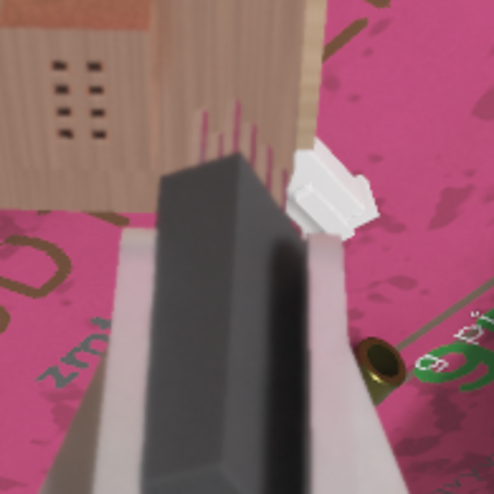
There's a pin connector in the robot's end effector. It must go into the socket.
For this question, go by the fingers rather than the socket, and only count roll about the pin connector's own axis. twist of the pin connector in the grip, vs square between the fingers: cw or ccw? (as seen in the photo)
ccw
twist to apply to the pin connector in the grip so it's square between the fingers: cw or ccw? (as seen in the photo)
cw
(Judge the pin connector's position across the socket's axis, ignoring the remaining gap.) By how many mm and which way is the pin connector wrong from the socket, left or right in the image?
12 mm right
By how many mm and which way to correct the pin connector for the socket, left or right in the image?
12 mm left
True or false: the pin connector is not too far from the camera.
True
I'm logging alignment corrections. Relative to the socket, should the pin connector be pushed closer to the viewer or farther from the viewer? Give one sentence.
It should be pushed farther from the viewer.
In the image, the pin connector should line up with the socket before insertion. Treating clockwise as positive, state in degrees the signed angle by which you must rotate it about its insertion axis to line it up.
+28°
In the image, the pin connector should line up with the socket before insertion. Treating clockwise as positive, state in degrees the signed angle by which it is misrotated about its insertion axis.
-28°
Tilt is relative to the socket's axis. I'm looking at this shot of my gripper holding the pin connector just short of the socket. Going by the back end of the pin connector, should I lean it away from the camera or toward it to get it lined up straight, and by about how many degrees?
Away from the camera, 4°
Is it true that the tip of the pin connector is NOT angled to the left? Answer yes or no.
yes
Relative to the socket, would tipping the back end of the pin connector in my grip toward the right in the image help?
Yes
